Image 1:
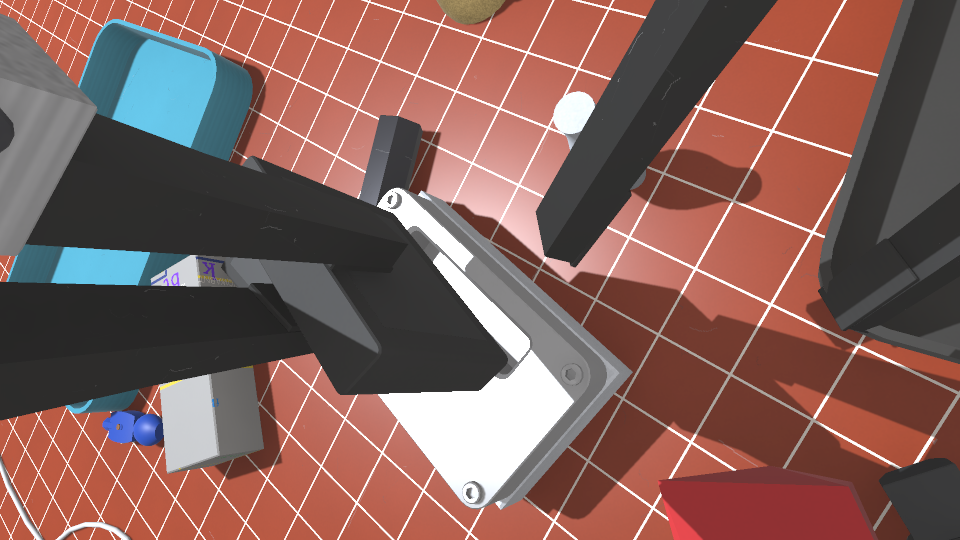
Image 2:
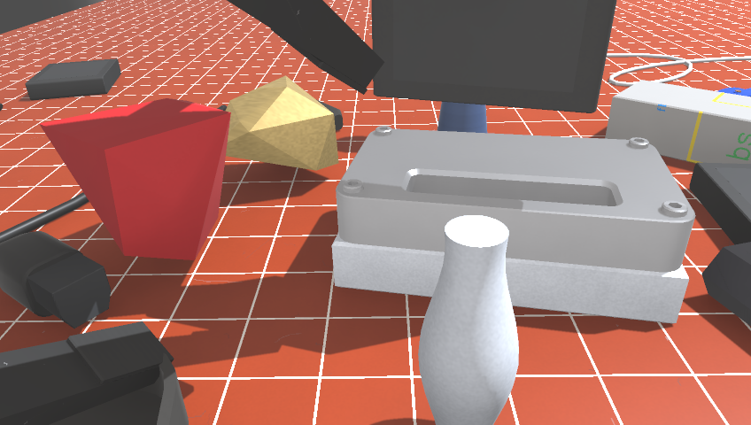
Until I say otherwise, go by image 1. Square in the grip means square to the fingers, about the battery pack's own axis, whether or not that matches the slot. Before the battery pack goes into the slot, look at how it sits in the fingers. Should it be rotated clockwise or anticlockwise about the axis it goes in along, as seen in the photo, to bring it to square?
It should be rotated anticlockwise.
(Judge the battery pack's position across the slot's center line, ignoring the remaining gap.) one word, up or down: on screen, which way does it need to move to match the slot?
up
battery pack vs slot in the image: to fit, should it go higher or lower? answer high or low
high
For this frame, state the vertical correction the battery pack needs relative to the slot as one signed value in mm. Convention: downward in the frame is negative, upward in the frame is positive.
+1 mm
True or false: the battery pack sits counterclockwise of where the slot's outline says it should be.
False.
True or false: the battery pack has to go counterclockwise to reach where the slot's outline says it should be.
True.
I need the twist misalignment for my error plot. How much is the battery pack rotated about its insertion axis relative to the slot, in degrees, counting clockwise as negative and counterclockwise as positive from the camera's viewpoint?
-6°
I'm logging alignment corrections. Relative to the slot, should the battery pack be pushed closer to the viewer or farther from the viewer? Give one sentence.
It should be pushed farther from the viewer.
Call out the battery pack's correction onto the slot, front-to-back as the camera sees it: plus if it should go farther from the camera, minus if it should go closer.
+10 mm
